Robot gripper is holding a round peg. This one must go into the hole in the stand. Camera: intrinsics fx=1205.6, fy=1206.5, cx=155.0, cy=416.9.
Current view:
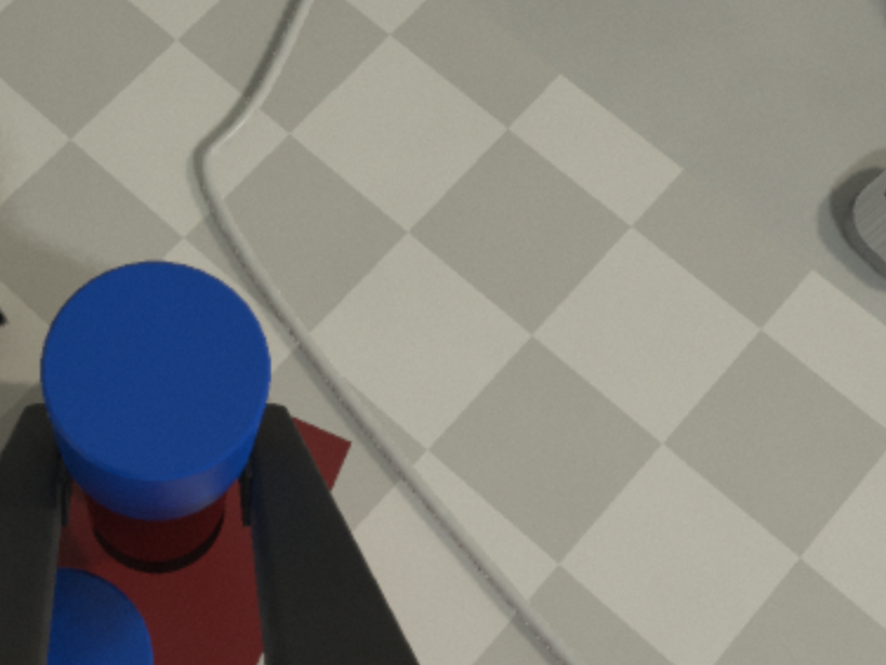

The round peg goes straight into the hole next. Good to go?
Yes. It's lined up and straight, so slide it straight in.
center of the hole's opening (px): x=156, y=504
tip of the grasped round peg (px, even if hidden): x=155, y=494
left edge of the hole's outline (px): x=87, y=504
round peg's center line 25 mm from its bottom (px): x=155, y=456
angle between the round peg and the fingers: 49.1 deg
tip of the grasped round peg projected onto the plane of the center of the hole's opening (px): x=155, y=504
